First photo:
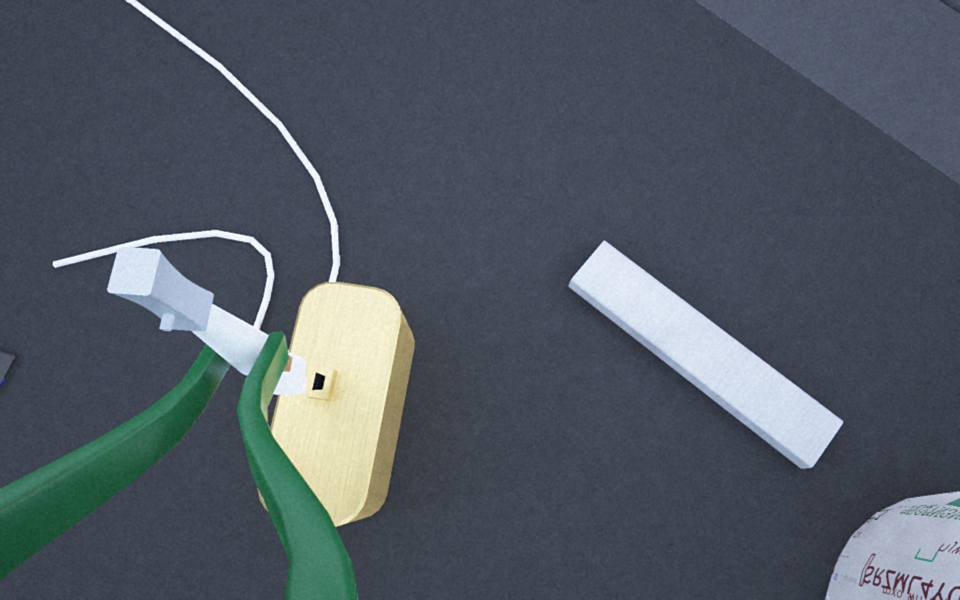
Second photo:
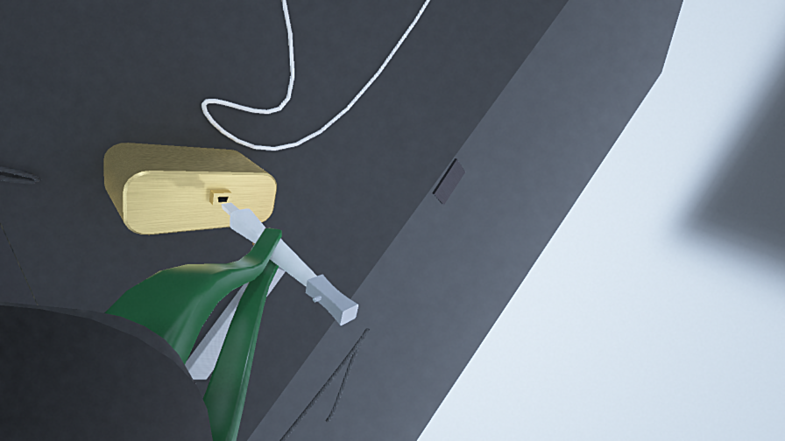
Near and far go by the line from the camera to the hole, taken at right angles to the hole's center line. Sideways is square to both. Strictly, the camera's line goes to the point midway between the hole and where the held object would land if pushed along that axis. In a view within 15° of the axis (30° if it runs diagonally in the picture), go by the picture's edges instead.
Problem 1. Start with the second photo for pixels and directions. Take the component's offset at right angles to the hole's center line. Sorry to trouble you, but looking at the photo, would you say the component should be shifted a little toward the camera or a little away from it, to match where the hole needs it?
away

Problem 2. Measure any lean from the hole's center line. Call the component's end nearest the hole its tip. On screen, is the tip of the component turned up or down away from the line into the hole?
down

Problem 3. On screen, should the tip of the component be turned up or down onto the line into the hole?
up
